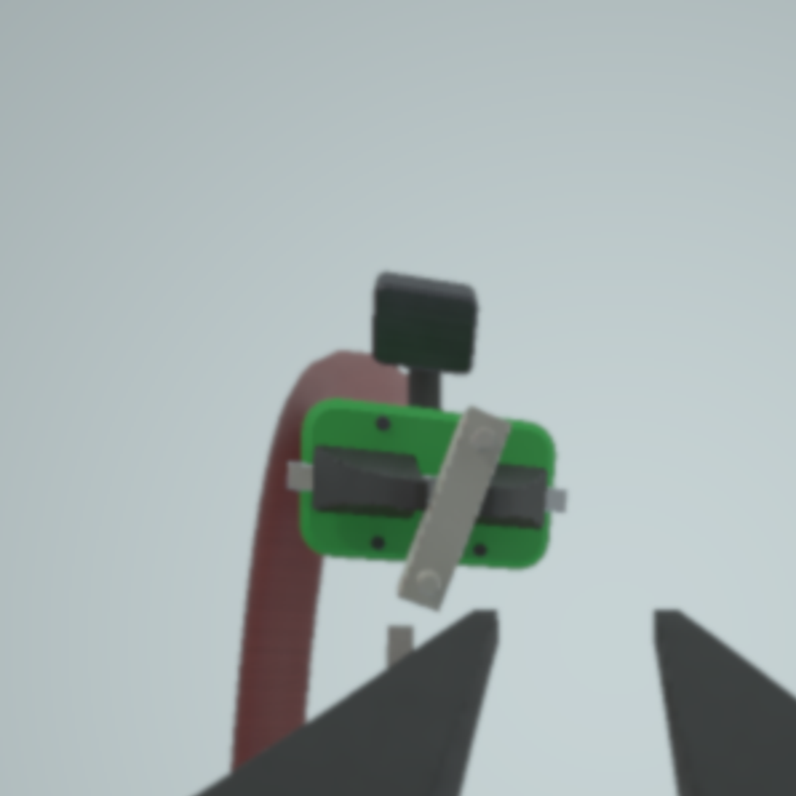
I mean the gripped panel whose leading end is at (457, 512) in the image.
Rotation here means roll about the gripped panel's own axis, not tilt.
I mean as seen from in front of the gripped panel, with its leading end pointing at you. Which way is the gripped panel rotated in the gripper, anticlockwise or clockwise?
clockwise

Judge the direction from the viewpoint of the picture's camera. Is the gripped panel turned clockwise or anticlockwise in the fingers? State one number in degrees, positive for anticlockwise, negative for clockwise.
-17

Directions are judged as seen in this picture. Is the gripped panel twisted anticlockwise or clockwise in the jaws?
clockwise
